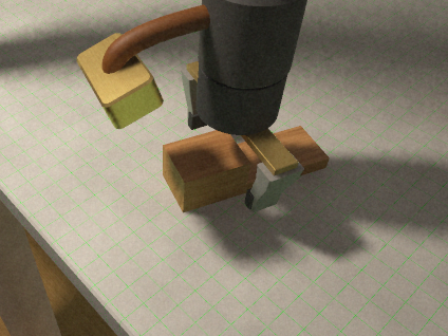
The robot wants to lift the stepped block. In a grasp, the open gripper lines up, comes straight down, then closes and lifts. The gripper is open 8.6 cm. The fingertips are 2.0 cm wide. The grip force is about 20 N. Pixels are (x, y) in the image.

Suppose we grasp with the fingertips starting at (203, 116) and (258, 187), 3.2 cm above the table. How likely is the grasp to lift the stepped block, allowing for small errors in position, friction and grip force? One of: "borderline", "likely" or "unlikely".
likely
